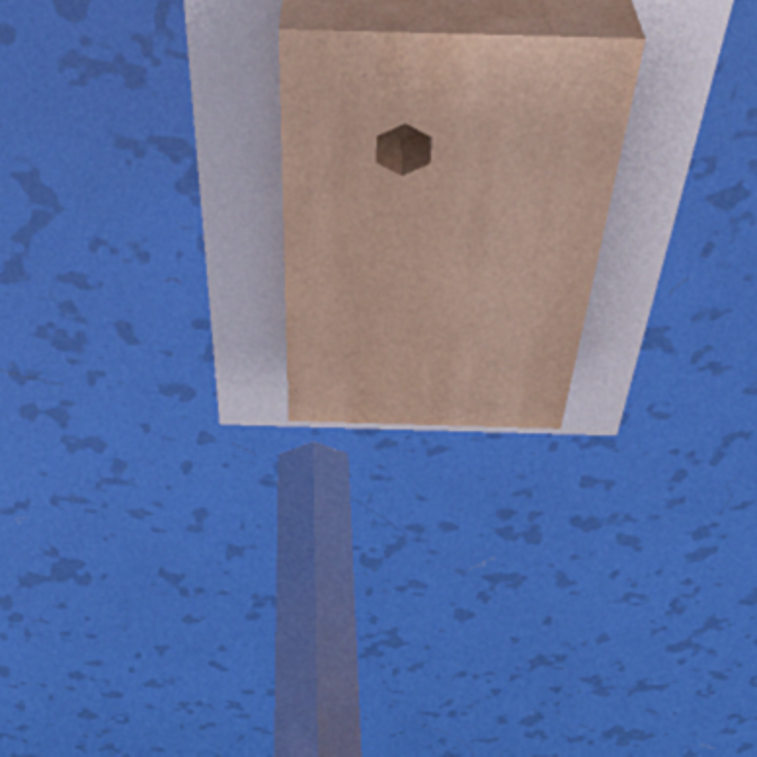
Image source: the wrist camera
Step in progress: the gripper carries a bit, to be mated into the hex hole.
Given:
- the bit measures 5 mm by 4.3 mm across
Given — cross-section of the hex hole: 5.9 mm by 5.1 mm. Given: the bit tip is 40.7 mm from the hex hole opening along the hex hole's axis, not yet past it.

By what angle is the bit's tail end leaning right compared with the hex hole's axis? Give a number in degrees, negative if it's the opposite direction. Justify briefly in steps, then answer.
Tip at (313, 463)
10 mm back along its center line: (315, 607)
If it were straight, that would be at (305, 603)
The difference has a component of 9.8 px right
At about 17.99 px/mm, that's 9.8 / 17.99 = 0.5 mm
Its tail end leans asin(0.5 / 10) = 3° that way, so its tip points left
Final answer: 3
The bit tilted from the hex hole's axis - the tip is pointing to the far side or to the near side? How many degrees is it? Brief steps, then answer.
Tip at (313, 463)
10 mm back along its center line: (315, 607)
If it were straight, that would be at (305, 603)
The difference has a component of 4.2 px to the far side
At about 10.1 px/mm, that's 4.2 / 10.1 = 0.4 mm
Its tail end leans asin(0.4 / 10) = 2° that way, so its tip points to the near side
Final answer: 2° to the near side
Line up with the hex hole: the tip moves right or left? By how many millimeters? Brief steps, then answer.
Tip at (313, 463), hex hole at (403, 150)
Gap along the axis ≈ 40.7 mm
Pushed straight in, it lands at (332, 106)
Its miss has a component of 71.3 px left
Scale that way ≈ 11.06 px/mm
Offset = 71.3 / 11.06 = 6.4 mm
Final answer: 6.4 mm right
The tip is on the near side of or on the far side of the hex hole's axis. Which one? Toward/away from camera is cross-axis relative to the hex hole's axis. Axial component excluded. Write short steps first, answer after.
Tip at (313, 463), hex hole at (403, 150)
Gap along the axis ≈ 40.7 mm
Pushed straight in, it lands at (332, 106)
Its miss has a component of 43.1 px to the near side
Scale that way ≈ 9.31 px/mm
Offset = 43.1 / 9.31 = 4.6 mm
Final answer: Near side
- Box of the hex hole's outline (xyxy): [375, 124, 432, 174]
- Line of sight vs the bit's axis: 53°
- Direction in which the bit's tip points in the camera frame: [-0.03, -0.69, 0.72]
